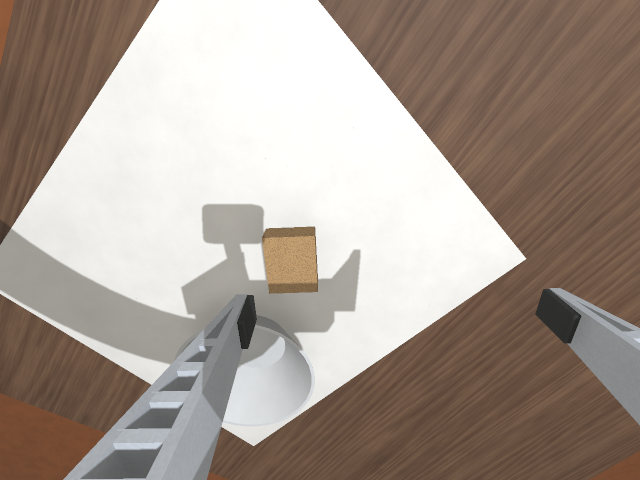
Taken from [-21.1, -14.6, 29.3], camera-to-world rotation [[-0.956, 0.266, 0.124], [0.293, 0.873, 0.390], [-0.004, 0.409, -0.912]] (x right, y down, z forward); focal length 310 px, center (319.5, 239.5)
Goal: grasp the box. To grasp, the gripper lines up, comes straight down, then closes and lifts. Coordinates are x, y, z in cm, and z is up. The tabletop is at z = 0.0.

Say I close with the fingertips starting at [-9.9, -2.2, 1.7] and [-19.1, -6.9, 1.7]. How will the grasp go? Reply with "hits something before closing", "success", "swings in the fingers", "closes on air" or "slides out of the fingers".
slides out of the fingers
